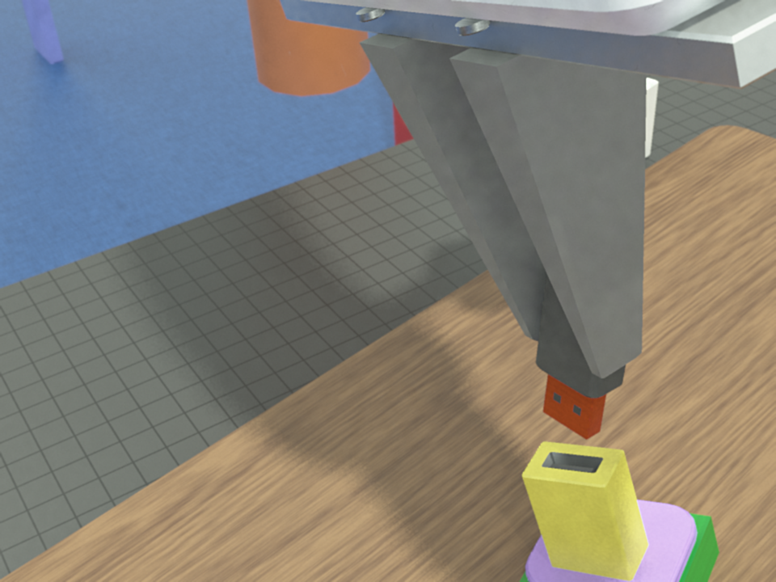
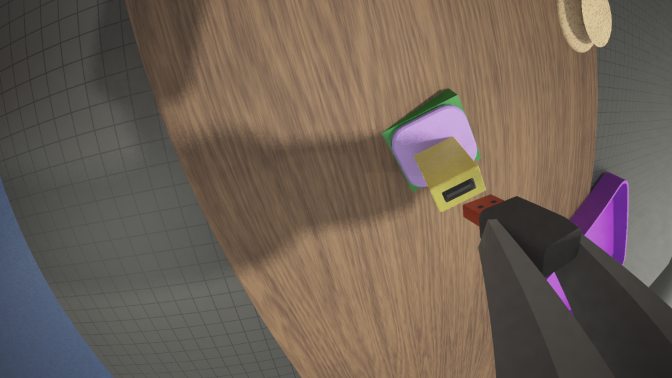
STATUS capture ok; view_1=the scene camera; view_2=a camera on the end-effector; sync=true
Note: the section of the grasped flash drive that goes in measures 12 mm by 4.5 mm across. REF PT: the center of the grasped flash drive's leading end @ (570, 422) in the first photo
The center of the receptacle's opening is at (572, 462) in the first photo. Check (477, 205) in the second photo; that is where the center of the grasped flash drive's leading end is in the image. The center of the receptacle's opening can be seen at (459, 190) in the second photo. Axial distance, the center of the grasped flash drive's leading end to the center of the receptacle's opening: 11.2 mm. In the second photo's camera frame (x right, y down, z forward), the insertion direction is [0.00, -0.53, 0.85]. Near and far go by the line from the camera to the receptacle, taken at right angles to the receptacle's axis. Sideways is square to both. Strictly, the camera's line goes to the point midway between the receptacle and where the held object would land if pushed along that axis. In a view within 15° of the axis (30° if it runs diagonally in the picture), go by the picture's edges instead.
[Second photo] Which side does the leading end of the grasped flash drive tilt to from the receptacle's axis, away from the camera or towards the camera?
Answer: Away
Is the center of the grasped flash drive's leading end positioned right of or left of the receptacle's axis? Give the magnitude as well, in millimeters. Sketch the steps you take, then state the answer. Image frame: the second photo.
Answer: Leading end at (477, 205), receptacle at (459, 190)
Gap along the axis ≈ 11.2 mm
Pushed straight in, it lands at (465, 187)
Its miss has a component of 7.1 px right
Scale that way ≈ 2.76 px/mm
Offset = 7.1 / 2.76 = 2.6 mm
So: Right, 2.6 mm
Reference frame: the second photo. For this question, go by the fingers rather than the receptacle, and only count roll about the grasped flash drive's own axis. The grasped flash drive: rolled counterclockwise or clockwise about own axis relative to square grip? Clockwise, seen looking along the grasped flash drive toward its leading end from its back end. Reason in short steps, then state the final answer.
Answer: Across its leading end, its midline runs from (476, 199) to (477, 211)
Square in the fingers, that would run from (478, 198) to (476, 211)
So it's rolled about 13° counterclockwise
So: Counterclockwise
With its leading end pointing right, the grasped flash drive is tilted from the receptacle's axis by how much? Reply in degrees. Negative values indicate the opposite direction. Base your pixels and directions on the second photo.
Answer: -19
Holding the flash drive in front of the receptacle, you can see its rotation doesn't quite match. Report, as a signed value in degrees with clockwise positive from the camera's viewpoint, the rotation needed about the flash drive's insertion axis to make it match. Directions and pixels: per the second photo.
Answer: -18 degrees
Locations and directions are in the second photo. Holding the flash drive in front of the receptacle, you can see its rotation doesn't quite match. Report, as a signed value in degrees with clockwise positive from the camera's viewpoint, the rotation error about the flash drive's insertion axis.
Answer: +18 degrees
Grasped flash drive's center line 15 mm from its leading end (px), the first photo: (580, 361)
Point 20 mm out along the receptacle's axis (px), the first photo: (549, 386)
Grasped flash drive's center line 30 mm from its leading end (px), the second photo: (541, 240)
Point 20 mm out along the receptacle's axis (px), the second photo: (479, 224)
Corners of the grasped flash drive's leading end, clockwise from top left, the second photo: (461, 204), (490, 193), (491, 206), (463, 217)
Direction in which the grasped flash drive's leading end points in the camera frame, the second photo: [-0.20, -0.26, 0.95]
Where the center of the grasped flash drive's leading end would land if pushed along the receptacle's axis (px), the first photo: (583, 464)
